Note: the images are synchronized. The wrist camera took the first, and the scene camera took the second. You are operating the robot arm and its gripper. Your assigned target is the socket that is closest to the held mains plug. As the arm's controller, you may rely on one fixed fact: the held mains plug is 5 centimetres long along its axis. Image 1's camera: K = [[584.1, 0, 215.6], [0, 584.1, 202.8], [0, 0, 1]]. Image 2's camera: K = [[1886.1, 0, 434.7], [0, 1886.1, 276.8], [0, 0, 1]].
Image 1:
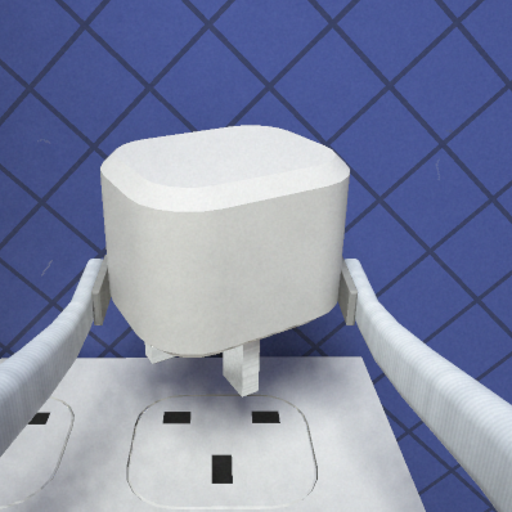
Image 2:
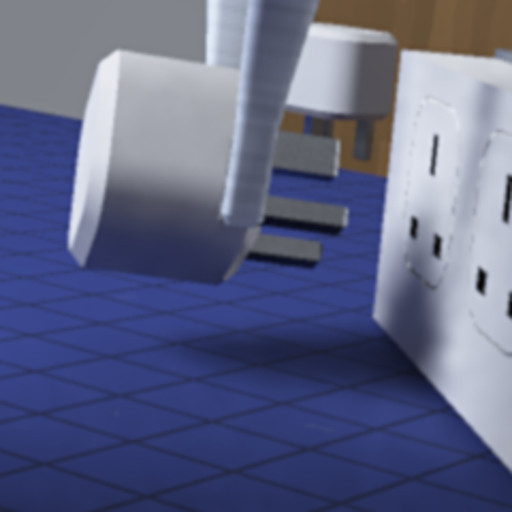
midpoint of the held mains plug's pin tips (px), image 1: (223, 365)
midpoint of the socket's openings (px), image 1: (221, 444)
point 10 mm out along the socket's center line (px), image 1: (221, 408)
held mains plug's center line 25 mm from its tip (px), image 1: (223, 267)
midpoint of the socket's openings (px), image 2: (430, 191)
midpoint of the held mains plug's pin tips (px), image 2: (334, 195)
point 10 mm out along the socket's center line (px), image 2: (382, 187)
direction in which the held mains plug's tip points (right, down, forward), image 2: [0.96, 0.13, 0.25]
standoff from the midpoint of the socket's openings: 19.8 mm
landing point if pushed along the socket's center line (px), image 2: (428, 202)
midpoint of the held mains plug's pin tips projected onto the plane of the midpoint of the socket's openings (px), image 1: (223, 437)
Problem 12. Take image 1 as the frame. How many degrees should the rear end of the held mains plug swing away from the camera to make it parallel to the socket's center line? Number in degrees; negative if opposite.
4
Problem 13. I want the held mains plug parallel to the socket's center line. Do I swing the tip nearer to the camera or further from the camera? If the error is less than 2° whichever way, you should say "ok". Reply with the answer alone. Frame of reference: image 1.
nearer
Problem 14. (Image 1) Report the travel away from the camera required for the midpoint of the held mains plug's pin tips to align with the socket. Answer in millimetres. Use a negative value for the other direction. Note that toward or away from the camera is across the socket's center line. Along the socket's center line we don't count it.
-2.5
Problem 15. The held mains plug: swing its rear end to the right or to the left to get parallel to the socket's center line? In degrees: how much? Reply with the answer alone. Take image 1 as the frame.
0°
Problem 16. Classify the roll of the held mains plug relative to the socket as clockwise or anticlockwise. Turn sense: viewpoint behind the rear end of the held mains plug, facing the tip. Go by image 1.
anticlockwise
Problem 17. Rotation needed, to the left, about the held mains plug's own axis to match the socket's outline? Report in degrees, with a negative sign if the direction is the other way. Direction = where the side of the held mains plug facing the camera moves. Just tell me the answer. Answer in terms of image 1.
29
